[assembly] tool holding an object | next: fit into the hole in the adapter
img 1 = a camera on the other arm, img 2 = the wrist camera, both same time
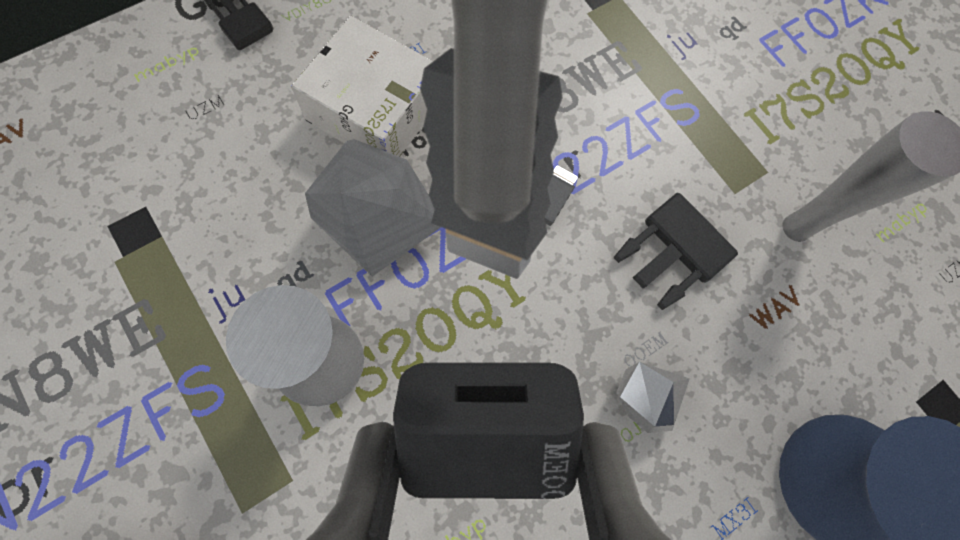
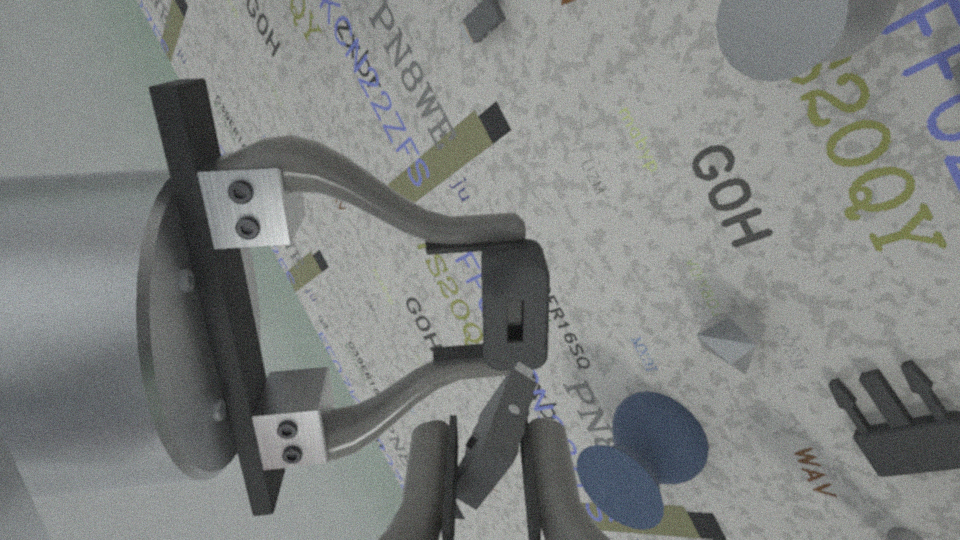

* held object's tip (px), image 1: (488, 257)
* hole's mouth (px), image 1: (491, 392)
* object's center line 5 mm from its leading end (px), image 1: (488, 230)
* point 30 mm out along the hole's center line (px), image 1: (491, 228)
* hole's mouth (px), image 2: (515, 321)
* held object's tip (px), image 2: (513, 383)
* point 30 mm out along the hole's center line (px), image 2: (524, 395)
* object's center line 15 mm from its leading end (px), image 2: (496, 432)
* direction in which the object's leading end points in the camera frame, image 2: [0.25, -0.40, 0.88]
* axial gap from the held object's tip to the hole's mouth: 26.5 mm
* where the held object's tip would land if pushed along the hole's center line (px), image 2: (507, 320)
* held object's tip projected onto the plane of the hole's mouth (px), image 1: (488, 401)

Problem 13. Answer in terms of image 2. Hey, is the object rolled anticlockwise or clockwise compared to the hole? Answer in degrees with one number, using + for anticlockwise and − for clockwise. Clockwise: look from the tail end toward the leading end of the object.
-28.9

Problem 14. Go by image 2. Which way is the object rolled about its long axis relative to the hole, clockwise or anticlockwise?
clockwise

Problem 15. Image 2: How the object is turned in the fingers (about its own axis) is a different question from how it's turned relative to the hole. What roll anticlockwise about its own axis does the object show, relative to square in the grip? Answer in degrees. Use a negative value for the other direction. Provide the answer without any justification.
-28.8

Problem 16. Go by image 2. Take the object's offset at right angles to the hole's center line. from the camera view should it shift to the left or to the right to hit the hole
to the right

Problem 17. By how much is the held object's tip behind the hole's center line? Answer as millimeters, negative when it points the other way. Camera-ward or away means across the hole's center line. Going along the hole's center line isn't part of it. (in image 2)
-0.6

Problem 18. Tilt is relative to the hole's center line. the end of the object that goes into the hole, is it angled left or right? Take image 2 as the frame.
right

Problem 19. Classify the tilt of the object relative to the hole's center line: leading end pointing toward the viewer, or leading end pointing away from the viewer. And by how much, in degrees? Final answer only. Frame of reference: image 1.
14.6° away

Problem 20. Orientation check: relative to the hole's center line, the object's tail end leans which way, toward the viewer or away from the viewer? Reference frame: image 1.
toward
